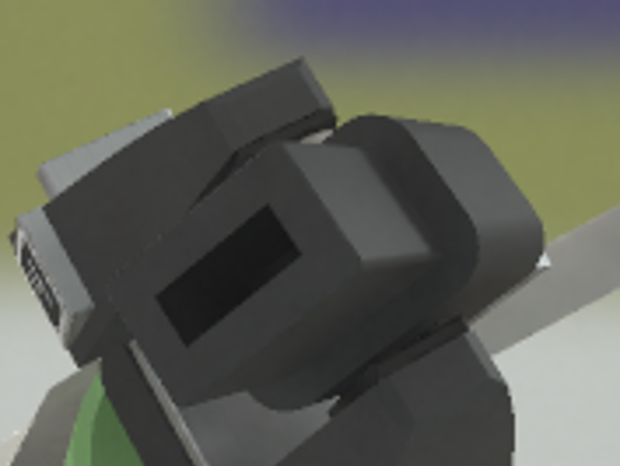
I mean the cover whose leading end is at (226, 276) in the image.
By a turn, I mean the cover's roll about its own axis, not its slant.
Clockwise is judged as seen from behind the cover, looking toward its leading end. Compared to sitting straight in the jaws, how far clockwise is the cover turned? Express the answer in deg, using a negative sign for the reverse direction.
3

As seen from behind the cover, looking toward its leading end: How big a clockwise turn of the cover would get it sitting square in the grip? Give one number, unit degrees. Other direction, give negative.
-3

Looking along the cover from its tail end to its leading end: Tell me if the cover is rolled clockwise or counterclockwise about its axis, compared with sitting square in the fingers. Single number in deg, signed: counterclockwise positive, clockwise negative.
-3

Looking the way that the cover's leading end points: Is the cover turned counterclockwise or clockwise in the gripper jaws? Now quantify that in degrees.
3° clockwise
